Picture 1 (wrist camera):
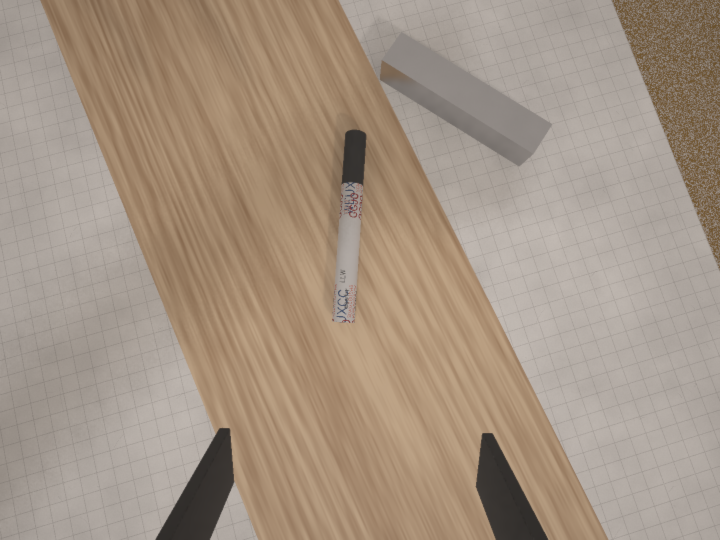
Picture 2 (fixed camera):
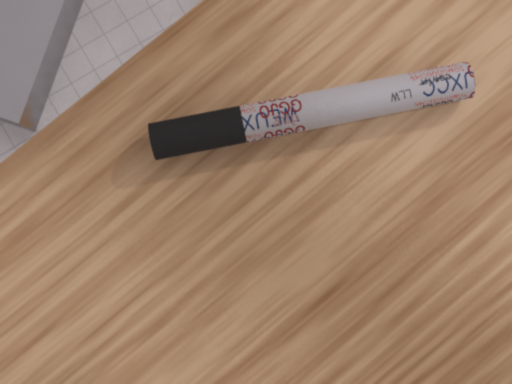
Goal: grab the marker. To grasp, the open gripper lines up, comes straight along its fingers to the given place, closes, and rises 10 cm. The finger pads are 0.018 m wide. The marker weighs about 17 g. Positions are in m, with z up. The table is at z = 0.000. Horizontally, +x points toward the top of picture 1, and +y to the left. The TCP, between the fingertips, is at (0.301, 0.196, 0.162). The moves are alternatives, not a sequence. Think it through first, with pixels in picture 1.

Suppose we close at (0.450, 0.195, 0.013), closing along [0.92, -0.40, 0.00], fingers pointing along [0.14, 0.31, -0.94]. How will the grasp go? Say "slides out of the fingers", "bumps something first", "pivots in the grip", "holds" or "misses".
Open fingertips: (340, 200) and (377, 120)
Their height above the table: 0.013 m
Way in: a finger hits the marker at (351, 207).
Answer: bumps something first

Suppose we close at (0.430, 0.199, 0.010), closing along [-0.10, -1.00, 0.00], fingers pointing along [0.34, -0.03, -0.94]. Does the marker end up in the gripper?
Open fingertips: (308, 182) and (399, 191)
Their height above the table: 0.010 m
Way in: clear.
The fingers overlap it by 0.009 m from their tips.
Width at the pads: 0.015 m
Once gripped, the pads press on it about 5° from head-on.
Weight: about 17 g
Center of mass: (349, 225)
The pads can hold that.
Answer: Yes.
